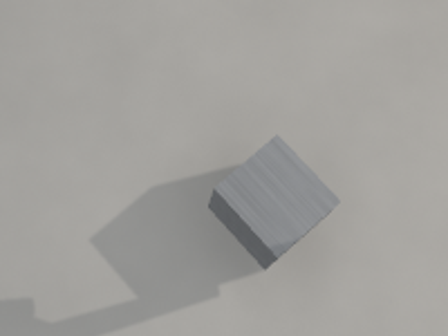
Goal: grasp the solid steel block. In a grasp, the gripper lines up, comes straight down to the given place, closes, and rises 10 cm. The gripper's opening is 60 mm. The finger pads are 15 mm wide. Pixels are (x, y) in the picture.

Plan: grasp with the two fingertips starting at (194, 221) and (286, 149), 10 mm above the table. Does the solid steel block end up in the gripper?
Yes.
